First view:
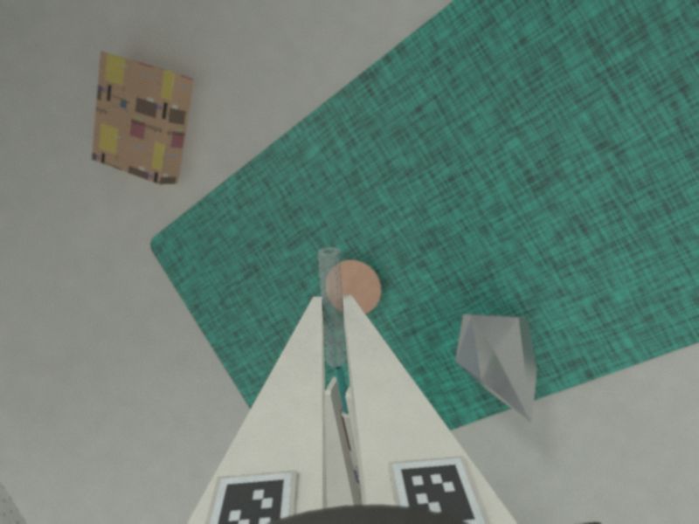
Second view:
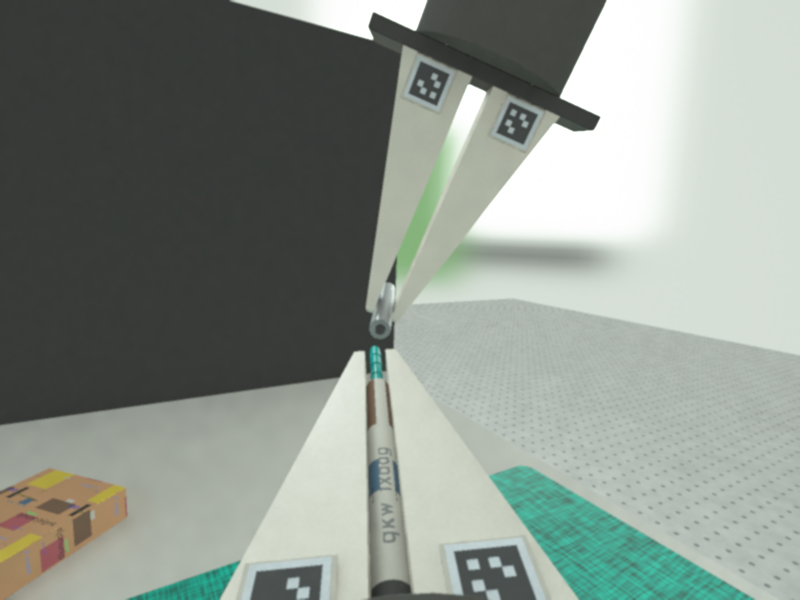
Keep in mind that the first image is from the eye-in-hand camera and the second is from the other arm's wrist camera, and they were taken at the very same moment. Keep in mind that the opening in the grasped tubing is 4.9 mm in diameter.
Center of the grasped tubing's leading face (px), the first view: (336, 361)
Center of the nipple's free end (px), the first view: (338, 367)
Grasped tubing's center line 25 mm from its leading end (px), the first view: (333, 313)
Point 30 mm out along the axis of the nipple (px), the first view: (326, 314)
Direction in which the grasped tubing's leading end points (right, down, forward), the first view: [0.04, 0.92, 0.39]
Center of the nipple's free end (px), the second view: (375, 349)
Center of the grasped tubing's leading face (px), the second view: (380, 329)
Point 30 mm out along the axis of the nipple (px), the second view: (372, 319)
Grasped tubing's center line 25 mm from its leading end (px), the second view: (383, 309)
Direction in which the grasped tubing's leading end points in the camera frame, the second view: [-0.03, 0.32, -0.95]
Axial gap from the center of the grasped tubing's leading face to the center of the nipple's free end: 8.2 mm
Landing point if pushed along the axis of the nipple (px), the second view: (380, 338)
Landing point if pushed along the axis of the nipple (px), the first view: (339, 375)
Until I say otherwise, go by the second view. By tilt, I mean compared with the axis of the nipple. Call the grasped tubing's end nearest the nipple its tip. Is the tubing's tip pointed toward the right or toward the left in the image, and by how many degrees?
Toward the left, 6°
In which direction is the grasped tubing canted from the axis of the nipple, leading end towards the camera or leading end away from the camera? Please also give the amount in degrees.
4 degrees towards
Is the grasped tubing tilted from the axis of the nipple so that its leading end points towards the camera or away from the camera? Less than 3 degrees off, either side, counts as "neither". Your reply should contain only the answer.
Towards
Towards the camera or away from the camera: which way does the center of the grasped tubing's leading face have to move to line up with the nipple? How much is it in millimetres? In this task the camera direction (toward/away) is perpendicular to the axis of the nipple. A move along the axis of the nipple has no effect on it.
5.0 mm away
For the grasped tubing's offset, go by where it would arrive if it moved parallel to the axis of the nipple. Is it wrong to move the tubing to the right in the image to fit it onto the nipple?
Yes
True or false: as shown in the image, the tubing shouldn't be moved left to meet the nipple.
False
